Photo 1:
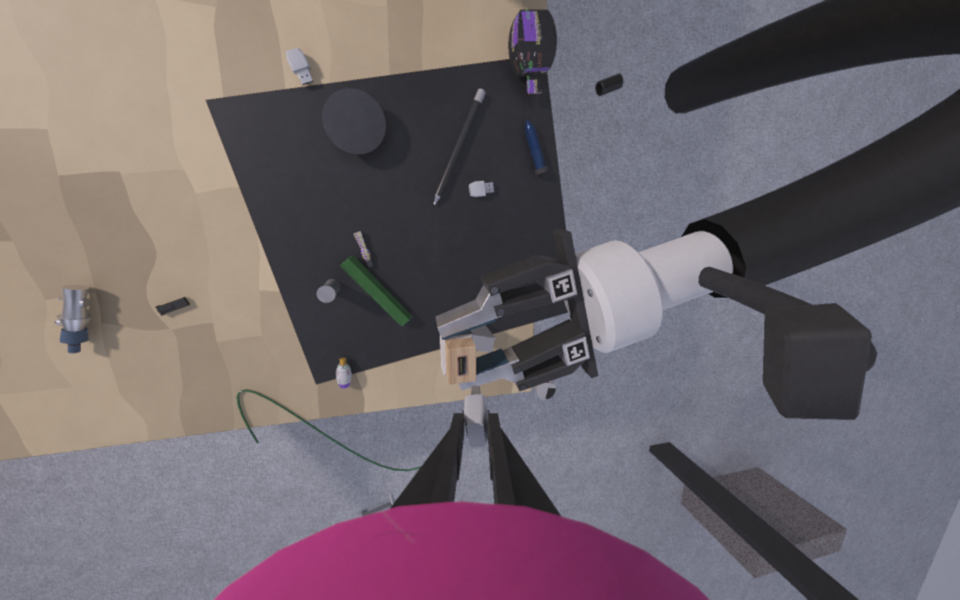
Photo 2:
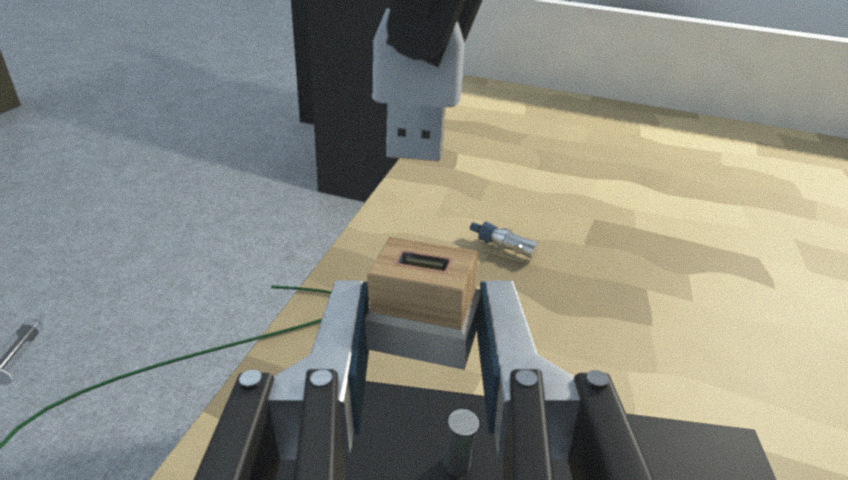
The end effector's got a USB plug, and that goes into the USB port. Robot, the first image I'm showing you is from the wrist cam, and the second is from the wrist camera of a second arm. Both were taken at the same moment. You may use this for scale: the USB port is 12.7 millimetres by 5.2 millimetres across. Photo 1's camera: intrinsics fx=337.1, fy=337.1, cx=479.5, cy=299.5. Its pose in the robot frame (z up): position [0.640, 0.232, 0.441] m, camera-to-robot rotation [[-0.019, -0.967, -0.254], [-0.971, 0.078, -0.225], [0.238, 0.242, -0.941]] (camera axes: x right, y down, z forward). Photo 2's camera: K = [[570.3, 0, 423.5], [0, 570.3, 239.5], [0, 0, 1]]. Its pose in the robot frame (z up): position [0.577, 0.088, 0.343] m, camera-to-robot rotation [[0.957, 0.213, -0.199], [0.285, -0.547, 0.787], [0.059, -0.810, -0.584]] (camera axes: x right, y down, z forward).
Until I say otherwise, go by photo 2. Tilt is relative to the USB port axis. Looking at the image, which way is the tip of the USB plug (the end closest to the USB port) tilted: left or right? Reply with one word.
left

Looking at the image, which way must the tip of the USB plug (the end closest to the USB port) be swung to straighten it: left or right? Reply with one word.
right

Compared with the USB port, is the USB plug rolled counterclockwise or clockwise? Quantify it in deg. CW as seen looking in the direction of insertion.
6° counterclockwise

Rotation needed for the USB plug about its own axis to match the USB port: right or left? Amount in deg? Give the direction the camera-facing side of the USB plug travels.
6° left

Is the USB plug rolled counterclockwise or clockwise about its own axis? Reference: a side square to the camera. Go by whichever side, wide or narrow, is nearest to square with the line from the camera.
Clockwise

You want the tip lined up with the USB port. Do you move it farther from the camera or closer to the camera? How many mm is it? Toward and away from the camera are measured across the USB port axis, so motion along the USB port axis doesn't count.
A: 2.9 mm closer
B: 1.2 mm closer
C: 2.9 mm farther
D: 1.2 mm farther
D

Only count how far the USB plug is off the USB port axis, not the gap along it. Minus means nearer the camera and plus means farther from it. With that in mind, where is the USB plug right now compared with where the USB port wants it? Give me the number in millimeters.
-1.2 mm

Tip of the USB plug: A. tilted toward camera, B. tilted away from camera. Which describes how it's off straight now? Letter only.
A

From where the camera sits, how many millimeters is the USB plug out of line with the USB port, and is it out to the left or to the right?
1.4 mm, to the left

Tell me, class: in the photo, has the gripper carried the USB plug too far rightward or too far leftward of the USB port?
It has carried it too far leftward.

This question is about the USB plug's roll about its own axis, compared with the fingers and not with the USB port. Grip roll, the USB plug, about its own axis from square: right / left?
Right
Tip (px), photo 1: (476, 394)
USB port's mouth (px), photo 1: (462, 365)
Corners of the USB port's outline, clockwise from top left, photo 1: (458, 357), (466, 356), (466, 374), (458, 375)
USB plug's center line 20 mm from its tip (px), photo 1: (476, 420)
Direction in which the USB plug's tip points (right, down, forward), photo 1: [0.00, -0.33, 0.94]
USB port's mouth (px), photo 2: (423, 261)
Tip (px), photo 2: (414, 157)
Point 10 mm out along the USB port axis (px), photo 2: (422, 228)
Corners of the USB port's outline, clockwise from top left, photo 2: (402, 251), (450, 259), (445, 271), (396, 263)
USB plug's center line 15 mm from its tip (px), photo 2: (417, 87)
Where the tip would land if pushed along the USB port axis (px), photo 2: (417, 264)
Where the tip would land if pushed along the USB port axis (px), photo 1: (465, 367)
